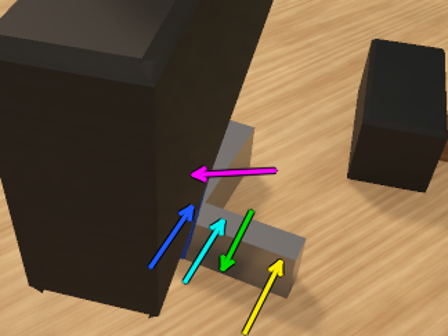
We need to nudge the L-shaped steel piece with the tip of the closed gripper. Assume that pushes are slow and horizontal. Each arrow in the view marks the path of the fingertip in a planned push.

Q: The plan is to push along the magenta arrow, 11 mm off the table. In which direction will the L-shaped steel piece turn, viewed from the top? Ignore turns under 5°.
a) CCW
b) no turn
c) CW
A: a

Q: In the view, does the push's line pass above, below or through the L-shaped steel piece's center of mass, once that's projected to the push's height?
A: Above it

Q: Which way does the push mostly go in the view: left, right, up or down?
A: left

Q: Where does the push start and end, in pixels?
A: From [274, 170] to [193, 174]
